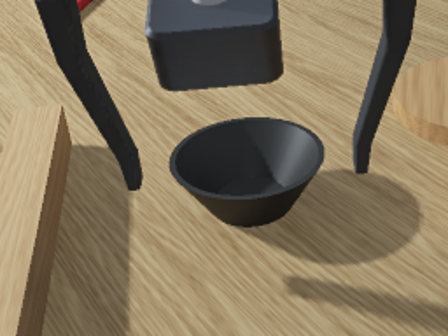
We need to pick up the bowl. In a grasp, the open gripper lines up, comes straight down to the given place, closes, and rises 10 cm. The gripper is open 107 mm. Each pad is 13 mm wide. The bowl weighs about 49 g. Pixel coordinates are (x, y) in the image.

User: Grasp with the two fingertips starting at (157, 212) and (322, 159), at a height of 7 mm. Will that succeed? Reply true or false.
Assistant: true
